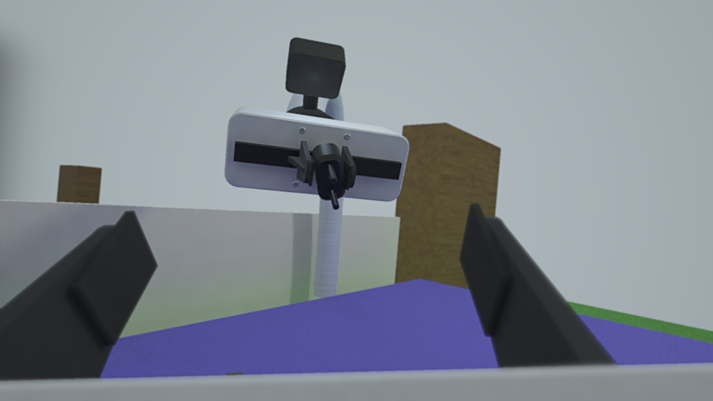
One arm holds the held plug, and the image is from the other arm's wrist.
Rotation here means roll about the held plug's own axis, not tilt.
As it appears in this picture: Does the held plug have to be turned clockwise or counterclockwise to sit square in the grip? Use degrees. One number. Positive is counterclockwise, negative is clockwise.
-16

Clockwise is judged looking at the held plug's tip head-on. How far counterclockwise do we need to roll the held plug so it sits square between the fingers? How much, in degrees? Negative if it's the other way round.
-16

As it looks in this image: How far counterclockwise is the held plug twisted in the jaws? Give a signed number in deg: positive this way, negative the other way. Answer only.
16
